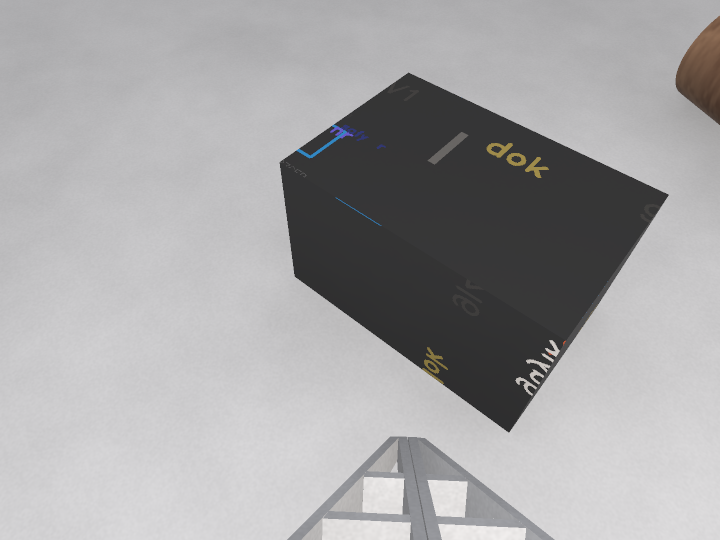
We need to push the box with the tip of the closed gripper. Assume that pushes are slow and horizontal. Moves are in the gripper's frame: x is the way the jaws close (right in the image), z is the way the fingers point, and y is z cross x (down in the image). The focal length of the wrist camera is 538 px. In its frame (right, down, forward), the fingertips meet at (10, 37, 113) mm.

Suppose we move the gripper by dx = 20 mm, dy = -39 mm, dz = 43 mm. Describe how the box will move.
It slides, and turns counterclockwise by about 30° (seen from above).

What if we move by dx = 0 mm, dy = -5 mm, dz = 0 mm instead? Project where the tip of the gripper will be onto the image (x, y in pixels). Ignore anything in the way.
(408, 425)
